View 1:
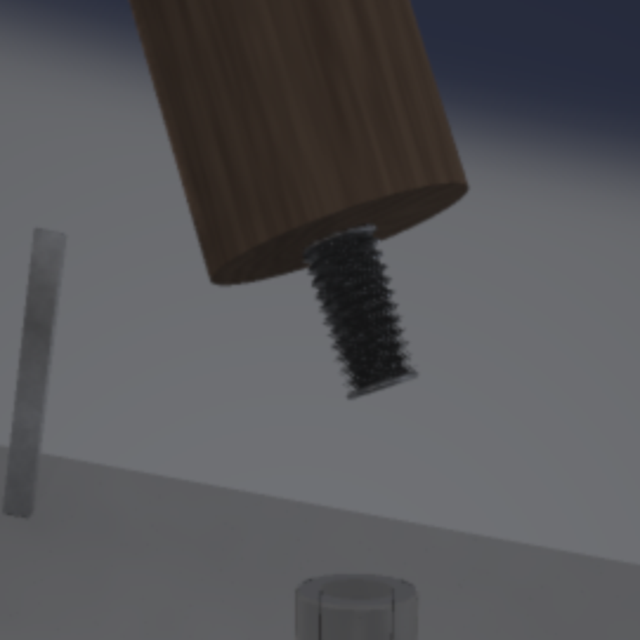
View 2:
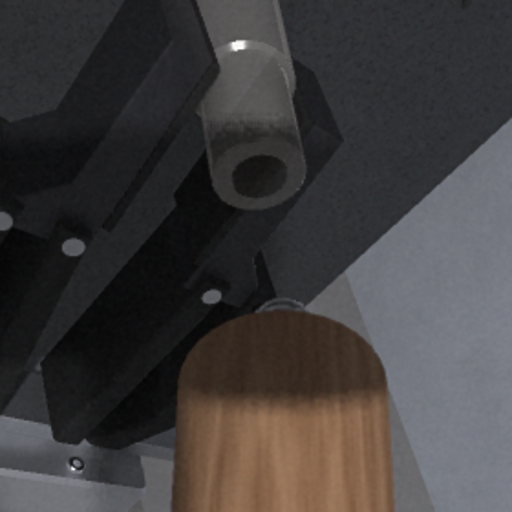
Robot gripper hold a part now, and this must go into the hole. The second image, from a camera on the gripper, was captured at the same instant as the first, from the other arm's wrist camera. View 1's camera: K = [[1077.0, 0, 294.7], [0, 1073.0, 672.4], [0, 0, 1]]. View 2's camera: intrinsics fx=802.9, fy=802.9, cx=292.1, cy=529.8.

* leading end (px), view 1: [383, 388]
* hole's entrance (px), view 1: [357, 589]
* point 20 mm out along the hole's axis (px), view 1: [360, 444]
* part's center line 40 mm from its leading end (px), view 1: [284, 63]
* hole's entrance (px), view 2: [259, 177]
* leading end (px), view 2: [282, 319]
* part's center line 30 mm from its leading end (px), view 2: [283, 445]
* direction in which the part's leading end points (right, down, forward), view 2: [-0.01, -0.80, 0.60]
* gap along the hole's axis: 27.6 mm
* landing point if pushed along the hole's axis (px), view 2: [259, 193]
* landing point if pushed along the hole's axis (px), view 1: [376, 595]
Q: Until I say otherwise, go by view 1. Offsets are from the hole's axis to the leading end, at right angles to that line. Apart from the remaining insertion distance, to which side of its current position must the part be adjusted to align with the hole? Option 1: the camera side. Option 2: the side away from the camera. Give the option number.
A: 2
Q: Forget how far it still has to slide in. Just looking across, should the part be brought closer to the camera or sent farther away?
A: farther away
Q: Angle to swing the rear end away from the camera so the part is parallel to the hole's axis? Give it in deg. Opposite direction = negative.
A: -6.9
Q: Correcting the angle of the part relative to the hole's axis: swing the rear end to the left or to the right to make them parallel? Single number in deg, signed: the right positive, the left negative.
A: +19.0
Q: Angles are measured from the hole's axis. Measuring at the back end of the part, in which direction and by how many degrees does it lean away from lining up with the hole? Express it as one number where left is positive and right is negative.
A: +19.0°
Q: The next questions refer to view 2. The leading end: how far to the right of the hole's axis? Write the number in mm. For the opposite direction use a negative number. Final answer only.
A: -0.6
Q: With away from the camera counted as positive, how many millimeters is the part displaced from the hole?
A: 4.0 mm
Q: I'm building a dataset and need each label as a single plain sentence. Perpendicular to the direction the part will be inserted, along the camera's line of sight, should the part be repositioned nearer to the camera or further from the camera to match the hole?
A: It should be repositioned nearer to the camera.
